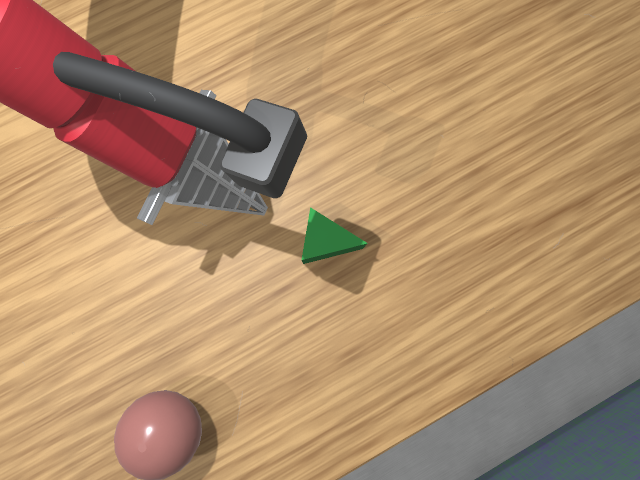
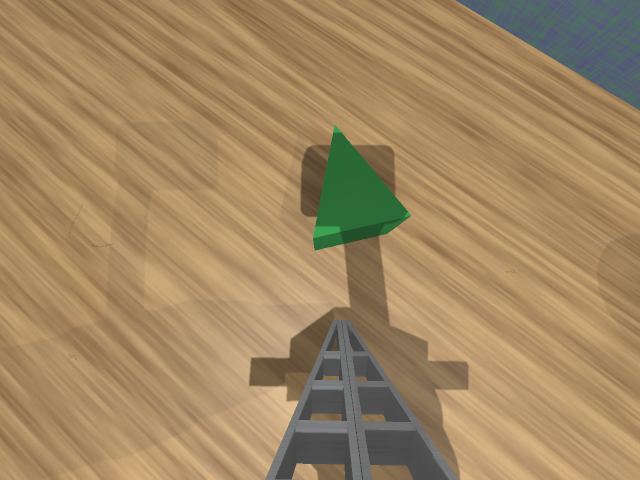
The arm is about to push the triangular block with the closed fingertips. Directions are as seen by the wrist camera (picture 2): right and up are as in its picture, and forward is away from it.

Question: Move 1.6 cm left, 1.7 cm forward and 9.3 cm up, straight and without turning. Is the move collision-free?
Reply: No.
